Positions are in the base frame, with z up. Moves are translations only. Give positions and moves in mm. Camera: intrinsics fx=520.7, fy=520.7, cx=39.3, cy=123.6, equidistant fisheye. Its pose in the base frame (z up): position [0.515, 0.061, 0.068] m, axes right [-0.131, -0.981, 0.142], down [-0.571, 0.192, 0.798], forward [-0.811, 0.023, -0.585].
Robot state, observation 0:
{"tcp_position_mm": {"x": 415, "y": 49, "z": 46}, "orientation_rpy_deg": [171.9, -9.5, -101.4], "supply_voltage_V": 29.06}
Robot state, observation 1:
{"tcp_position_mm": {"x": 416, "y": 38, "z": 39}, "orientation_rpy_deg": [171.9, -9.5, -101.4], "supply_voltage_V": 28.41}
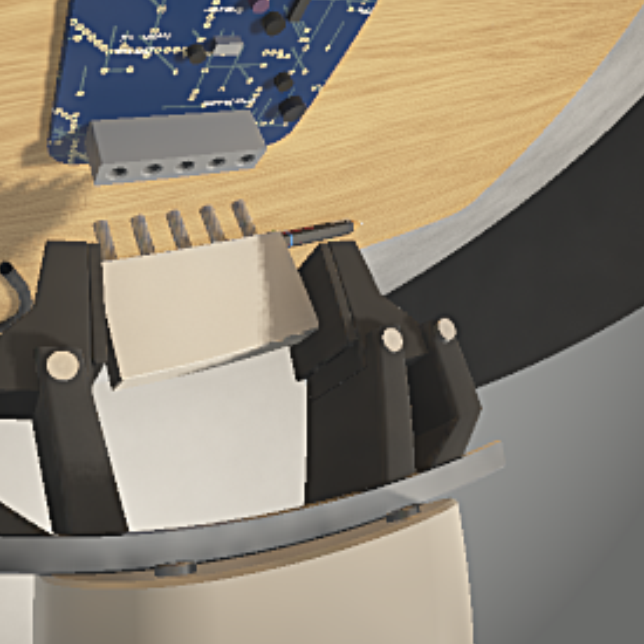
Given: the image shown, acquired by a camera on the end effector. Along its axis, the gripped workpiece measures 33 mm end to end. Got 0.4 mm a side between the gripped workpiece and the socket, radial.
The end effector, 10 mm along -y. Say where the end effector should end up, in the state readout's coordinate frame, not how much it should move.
{"x": 416, "y": 28, "z": 39}
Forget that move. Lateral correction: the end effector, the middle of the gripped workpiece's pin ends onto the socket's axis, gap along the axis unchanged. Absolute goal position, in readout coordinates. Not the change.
{"x": 415, "y": 32, "z": 39}
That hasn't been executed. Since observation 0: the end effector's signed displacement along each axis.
{"x": 1, "y": -11, "z": -7}
